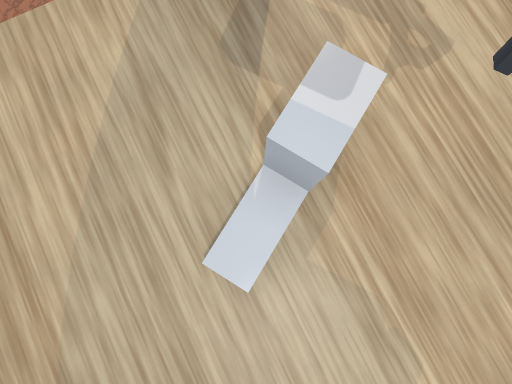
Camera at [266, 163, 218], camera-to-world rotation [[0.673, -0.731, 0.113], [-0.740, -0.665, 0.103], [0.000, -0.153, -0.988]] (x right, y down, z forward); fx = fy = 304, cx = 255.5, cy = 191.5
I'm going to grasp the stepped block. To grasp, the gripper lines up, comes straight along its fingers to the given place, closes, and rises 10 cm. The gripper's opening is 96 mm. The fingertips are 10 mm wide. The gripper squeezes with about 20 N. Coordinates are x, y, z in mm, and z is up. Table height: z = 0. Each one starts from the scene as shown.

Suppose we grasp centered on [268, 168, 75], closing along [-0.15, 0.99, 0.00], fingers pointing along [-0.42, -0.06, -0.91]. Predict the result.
The fingers miss it, and close on air.

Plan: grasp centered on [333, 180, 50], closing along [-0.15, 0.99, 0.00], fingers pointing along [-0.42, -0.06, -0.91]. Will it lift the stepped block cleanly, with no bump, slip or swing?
Yes

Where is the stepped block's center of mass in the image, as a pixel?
[301, 150]

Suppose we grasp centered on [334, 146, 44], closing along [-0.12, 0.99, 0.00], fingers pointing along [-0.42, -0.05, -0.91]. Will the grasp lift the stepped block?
No

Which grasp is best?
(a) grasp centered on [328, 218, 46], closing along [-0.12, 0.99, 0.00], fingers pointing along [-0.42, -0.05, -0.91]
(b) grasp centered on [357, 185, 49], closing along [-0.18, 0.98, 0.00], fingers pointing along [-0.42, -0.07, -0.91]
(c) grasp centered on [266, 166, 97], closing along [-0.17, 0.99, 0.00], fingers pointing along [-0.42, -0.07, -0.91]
(b)
